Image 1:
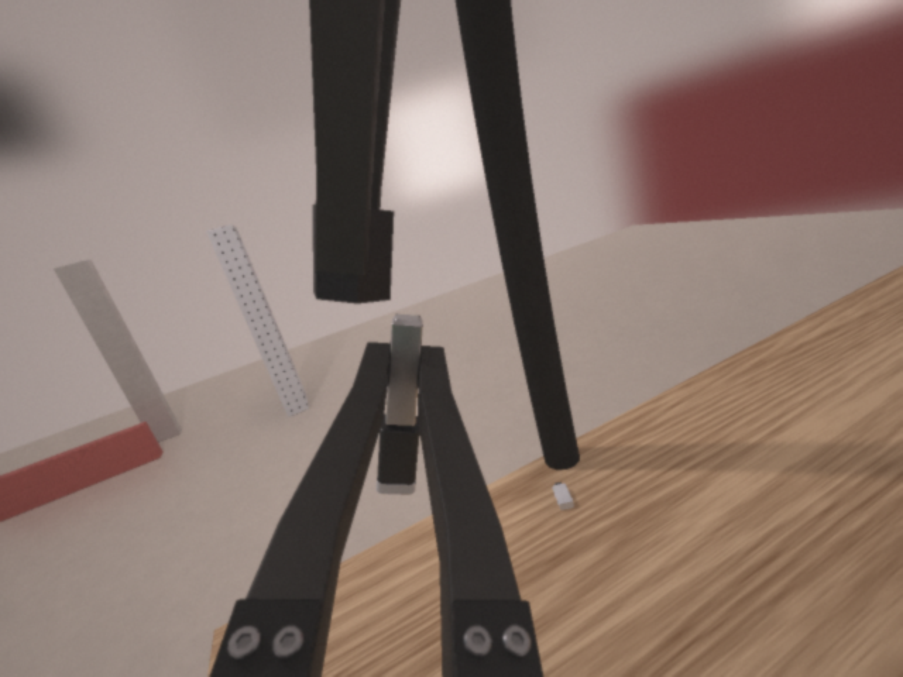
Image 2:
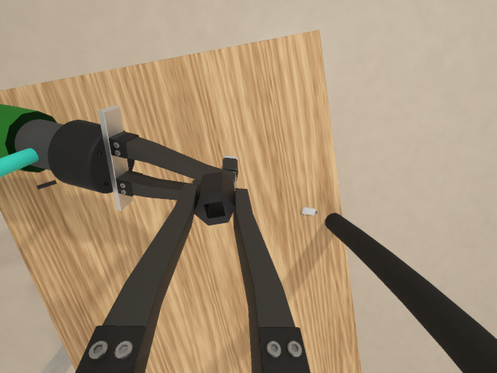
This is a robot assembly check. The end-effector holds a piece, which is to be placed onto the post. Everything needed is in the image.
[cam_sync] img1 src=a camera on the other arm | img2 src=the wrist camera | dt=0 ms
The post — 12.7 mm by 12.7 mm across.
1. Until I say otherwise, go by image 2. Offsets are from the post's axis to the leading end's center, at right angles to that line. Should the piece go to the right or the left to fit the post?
It should go to the right.
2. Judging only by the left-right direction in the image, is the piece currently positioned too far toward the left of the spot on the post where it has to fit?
Yes
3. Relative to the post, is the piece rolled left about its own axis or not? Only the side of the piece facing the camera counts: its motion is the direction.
yes
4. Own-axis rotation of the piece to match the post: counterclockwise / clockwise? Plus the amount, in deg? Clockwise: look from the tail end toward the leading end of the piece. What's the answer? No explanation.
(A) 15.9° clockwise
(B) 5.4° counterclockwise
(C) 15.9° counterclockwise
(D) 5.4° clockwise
A
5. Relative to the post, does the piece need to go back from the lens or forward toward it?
Back from the lens, 22.1 mm.
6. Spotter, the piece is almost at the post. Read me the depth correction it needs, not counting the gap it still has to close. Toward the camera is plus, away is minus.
-22.1 mm
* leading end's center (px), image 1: (351, 296)
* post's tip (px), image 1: (407, 317)
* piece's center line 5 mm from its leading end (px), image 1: (351, 282)
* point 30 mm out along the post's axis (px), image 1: (413, 243)
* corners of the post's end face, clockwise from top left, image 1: (395, 313), (420, 315), (420, 321), (394, 319)
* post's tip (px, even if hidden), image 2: (229, 202)
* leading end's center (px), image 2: (216, 186)
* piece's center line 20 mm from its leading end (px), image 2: (215, 200)
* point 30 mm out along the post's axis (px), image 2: (229, 224)
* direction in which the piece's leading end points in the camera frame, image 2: [-0.09, -0.53, 0.85]
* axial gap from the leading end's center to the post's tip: 9.7 mm
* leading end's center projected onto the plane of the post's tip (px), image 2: (216, 180)
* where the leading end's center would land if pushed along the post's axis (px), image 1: (350, 321)
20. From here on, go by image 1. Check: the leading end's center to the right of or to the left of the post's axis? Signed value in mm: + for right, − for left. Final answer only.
-22.3
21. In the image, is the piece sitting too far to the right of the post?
No
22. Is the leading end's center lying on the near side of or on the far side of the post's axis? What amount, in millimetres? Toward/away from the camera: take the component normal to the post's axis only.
near side, 12.1 mm
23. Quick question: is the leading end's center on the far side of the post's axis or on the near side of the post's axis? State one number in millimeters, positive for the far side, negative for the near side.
-12.1
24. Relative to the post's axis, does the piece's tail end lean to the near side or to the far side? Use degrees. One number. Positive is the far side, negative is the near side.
1.1
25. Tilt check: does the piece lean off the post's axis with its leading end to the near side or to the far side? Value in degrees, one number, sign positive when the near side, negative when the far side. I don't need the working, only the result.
1.1
